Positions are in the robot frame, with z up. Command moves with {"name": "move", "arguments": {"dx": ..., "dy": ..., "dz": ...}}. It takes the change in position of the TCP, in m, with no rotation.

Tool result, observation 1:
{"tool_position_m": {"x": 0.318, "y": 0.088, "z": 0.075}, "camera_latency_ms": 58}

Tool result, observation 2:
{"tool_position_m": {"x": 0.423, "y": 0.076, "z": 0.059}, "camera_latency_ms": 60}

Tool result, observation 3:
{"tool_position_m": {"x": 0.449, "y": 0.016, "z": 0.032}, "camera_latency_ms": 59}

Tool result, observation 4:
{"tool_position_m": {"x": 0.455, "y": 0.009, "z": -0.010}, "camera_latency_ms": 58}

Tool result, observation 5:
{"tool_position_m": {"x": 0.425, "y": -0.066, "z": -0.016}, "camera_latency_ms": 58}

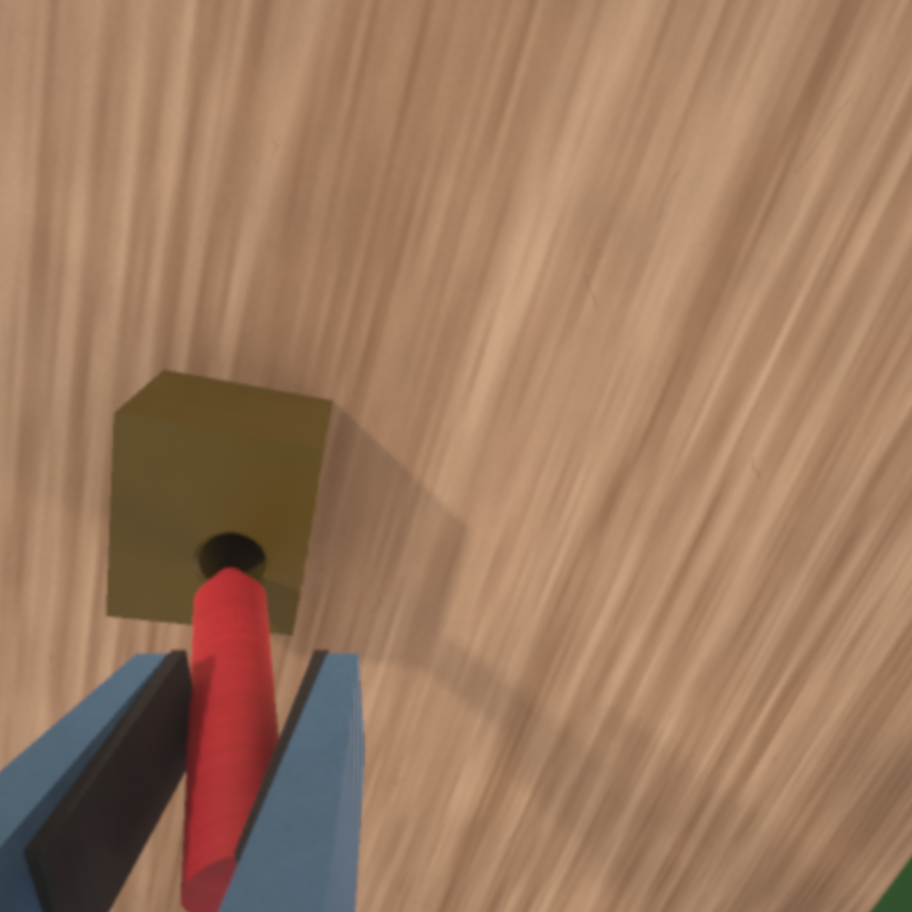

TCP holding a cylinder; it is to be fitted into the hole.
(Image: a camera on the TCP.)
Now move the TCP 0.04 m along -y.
{"name": "move", "arguments": {"dx": 0.000, "dy": -0.040, "dz": 0.000}}

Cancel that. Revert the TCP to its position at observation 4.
{"name": "move", "arguments": {"dx": 0.030, "dy": 0.075, "dz": 0.006}}
